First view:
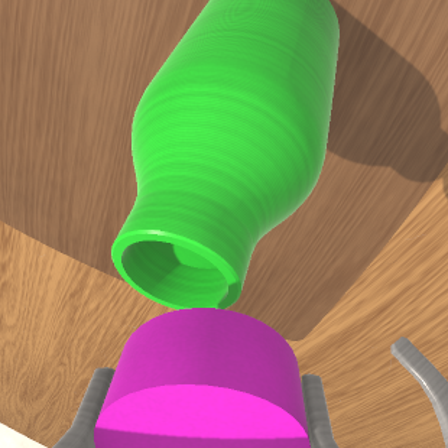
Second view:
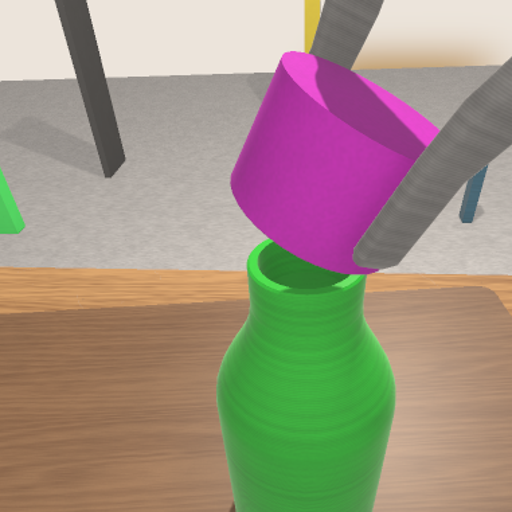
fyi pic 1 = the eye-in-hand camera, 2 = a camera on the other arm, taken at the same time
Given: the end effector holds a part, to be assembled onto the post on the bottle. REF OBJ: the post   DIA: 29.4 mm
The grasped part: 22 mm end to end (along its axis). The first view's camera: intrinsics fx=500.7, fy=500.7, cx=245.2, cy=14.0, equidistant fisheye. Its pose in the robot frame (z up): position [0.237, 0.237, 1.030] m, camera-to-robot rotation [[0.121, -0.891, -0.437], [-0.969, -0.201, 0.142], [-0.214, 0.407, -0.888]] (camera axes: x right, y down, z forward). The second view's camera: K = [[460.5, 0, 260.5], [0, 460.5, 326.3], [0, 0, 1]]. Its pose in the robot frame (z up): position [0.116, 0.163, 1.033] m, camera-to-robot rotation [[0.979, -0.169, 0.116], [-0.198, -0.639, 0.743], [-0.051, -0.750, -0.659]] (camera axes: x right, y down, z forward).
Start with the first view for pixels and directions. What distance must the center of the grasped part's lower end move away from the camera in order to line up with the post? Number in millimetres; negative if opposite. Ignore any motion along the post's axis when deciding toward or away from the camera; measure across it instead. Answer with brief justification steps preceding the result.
The first view: leading end at (209, 375), post at (173, 276)
The second view: leading end at (311, 214), post at (306, 259)
Let g be the gap along the axis, d the offset away from the first view's camera, and s the offset to the right in the first view
s ≈ 13.5 mm
In the first view it looks 16.6 mm out along the axis: 0.85 g + 0.53 d - 0.04 s = 16.6
In the second view it looks 0.9 mm across the axis (right is positive): -0.99 d + 0.17 s = 0.9
Solving: g = 19.3 mm, d = 1.4 mm
Answer: -1.4
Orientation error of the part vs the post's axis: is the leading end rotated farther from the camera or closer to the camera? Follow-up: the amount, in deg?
Farther, 27°
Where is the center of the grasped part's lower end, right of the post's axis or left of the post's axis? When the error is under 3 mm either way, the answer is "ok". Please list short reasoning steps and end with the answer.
Leading end at (209, 375), post at (173, 276)
Gap along the axis ≈ 19.2 mm
Pushed straight on, it lands at (232, 300)
Its miss has a component of 63.0 px right
Scale that way ≈ 4.68 px/mm
Offset = 63.0 / 4.68 = 13.5 mm
Answer: Right
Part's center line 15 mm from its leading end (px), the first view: (203, 428)
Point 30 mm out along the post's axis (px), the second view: (308, 132)
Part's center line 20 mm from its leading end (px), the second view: (369, 117)
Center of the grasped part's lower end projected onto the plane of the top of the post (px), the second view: (310, 293)
